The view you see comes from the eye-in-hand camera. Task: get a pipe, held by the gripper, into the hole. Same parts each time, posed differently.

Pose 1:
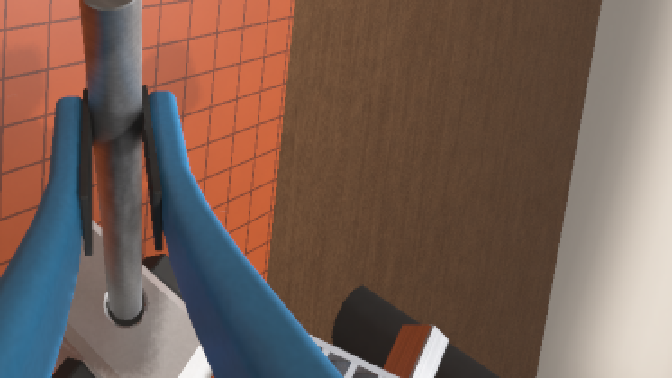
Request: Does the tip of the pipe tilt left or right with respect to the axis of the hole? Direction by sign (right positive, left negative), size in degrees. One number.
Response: 0

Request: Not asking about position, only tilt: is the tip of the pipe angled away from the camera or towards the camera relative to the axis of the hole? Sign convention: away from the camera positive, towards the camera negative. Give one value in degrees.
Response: 0

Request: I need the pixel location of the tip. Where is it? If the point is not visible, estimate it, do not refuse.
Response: x=125, y=300

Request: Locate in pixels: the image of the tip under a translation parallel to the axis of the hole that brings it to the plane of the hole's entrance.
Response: x=125, y=303

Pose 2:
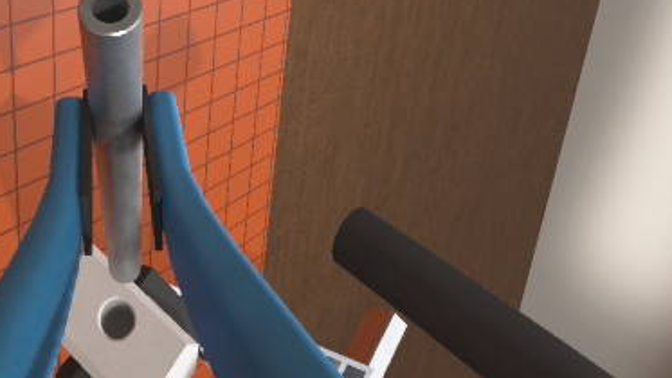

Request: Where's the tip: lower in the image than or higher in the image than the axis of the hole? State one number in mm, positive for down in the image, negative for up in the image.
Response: -6.3

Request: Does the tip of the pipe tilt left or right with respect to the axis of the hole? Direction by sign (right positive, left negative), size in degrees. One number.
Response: -3

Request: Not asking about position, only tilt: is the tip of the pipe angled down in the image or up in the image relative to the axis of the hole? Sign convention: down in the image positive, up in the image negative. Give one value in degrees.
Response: 2

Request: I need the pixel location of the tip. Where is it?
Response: x=124, y=265

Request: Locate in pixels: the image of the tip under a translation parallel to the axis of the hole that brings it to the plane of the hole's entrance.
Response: x=131, y=291
